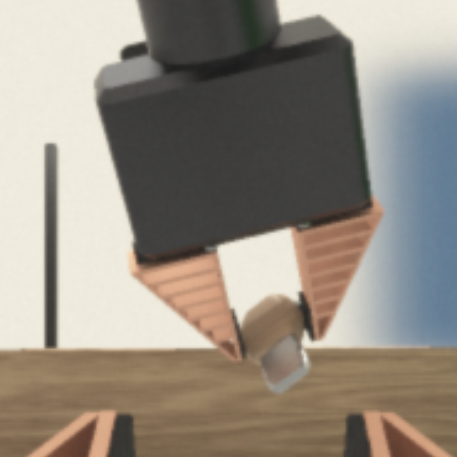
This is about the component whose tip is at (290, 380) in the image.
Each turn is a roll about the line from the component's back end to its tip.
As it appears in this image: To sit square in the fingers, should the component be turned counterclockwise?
no
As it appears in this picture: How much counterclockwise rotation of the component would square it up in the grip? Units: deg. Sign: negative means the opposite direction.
-27
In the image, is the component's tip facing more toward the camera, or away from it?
toward
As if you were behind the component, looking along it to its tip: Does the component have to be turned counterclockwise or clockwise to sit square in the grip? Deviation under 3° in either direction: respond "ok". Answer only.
counterclockwise
